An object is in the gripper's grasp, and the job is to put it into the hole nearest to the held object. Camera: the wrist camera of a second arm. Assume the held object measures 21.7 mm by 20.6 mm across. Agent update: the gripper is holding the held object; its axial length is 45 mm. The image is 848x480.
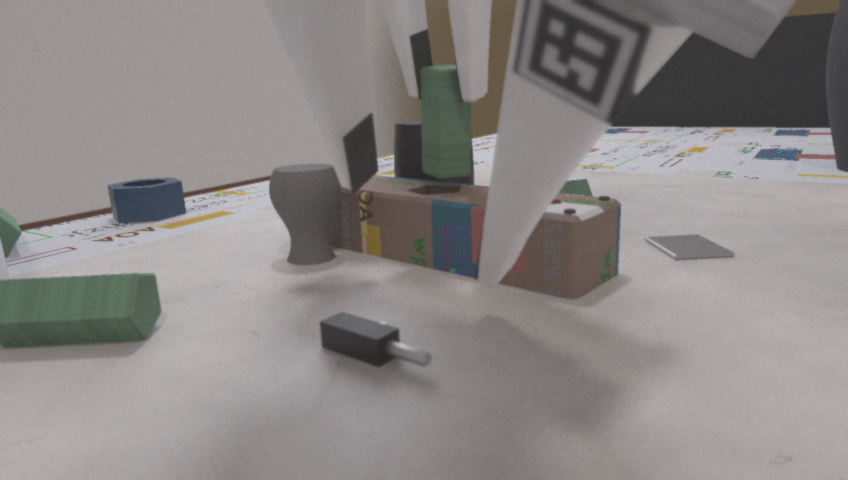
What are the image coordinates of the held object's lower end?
[448, 173]
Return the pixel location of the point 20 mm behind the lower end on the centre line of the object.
[448, 127]
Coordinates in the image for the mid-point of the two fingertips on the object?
[447, 96]
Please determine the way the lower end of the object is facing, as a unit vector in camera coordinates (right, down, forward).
[0.02, 0.93, 0.37]
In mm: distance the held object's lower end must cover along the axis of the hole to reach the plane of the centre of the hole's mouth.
5.6 mm
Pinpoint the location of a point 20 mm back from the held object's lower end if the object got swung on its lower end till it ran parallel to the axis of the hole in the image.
[447, 126]
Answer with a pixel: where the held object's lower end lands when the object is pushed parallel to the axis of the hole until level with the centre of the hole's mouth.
[448, 186]
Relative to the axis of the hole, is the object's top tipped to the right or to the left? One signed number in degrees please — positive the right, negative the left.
2
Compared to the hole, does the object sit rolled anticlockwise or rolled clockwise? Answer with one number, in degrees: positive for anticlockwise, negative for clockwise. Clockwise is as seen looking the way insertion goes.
3
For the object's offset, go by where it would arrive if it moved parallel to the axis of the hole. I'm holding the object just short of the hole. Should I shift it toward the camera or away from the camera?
I should shift it toward the camera.
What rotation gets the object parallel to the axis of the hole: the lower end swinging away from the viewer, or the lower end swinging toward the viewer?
Toward
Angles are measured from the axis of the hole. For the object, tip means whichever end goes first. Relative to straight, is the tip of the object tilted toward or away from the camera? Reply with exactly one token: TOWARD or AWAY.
AWAY
